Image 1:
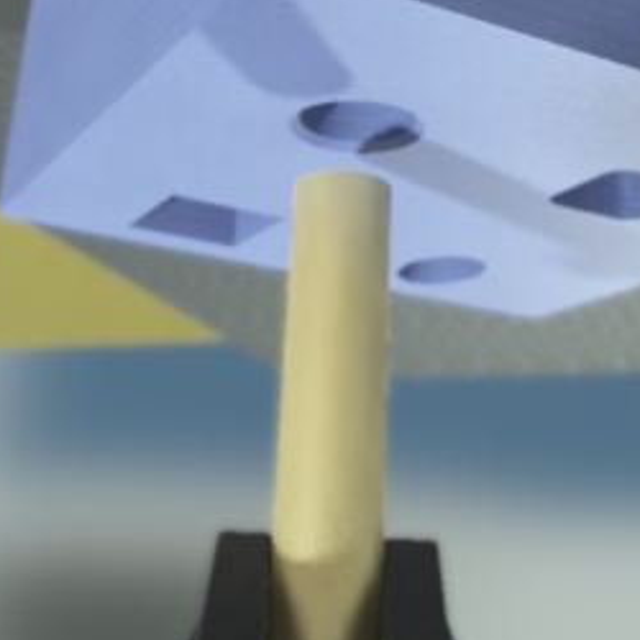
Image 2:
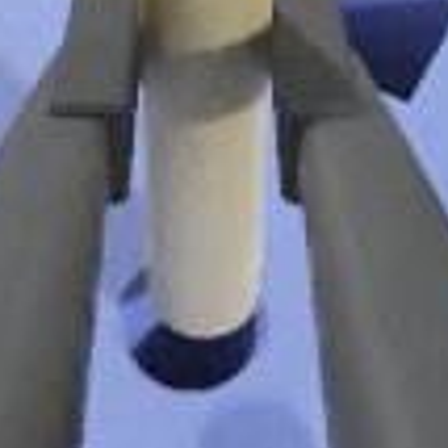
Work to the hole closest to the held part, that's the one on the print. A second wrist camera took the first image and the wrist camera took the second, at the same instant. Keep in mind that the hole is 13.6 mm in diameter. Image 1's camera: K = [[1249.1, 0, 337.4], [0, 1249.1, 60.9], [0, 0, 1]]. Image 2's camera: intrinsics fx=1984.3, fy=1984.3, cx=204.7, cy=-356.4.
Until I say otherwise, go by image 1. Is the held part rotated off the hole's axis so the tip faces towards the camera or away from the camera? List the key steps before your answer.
If it were straight, the held part would be seen about 70° from end-on
It's seen about 68° from end-on
Its rear end leans 70 - 68 = 2° towards the camera, so its tip points away from the camera
Final answer: away
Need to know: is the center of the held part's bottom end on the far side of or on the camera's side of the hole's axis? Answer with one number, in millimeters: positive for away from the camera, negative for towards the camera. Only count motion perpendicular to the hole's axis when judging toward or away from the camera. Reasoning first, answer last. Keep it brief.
Image 1: tip at (343, 188), hole at (356, 128)
Image 2: tip at (204, 284), hole at (191, 322)
Let g be the gap along the axis, d the offset away from image 1's camera, and s the offset to the right in image 1
s ≈ -1.3 mm
In image 1 it looks 6.7 mm out along the axis: 0.92 g + 0.38 d = 6.7
In image 2 it looks 3.5 mm out along the axis: 0.47 g + 0.88 d + 0.01 s = 3.5
Solving: g = 7.2 mm, d = 0.1 mm
Final answer: 0.1
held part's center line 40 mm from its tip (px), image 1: (326, 574)
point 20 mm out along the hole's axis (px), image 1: (350, 301)
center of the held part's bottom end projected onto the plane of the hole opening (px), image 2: (204, 321)
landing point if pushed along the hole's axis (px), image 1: (345, 128)
